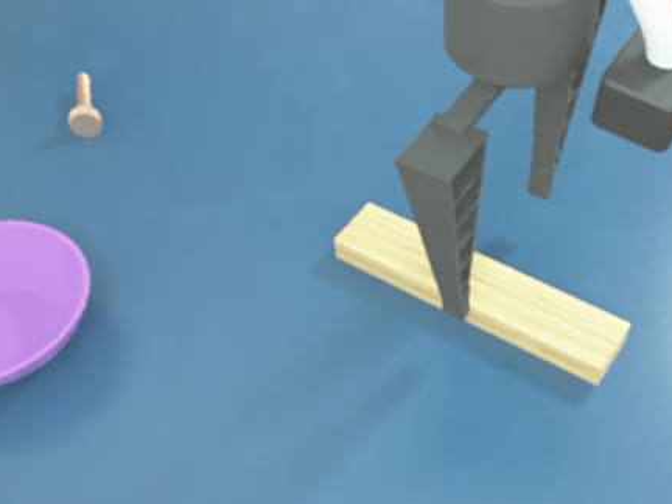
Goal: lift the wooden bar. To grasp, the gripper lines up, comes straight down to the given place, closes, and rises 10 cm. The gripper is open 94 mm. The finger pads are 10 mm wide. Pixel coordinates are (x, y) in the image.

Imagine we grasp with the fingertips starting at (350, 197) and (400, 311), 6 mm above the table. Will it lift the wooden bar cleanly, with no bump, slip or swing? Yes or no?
No
